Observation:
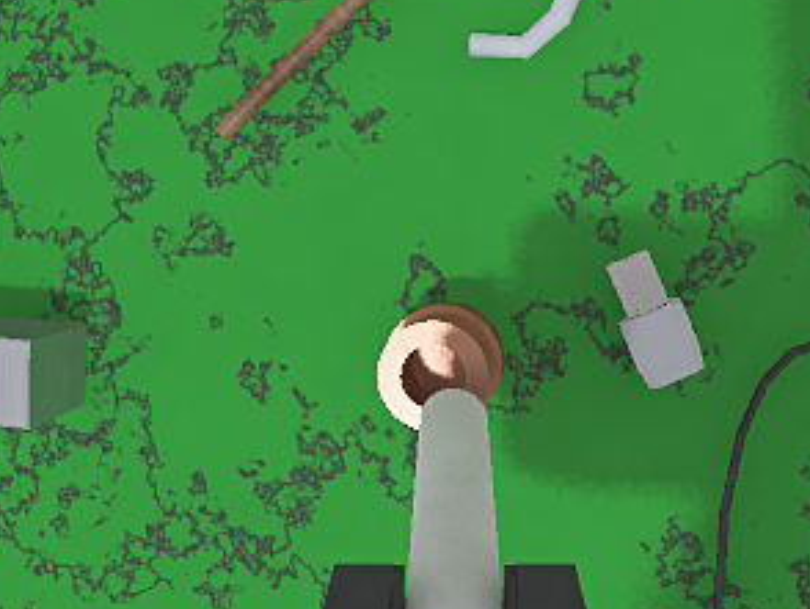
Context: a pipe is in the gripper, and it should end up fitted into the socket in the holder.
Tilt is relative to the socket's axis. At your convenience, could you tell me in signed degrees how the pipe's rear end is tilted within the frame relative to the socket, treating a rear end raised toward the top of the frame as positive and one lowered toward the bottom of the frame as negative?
-10°
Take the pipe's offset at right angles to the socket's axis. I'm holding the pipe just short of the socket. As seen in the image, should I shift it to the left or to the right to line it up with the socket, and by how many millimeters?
To the left, 6.1 mm
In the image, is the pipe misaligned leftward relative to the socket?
No
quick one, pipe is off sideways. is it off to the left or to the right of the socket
to the right
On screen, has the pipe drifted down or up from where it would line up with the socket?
Down
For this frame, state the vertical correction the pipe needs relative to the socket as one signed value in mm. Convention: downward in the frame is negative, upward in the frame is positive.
+8.4 mm
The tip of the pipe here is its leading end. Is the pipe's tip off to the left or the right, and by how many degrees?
The left, 6°
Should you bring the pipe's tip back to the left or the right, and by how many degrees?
The right, 6°
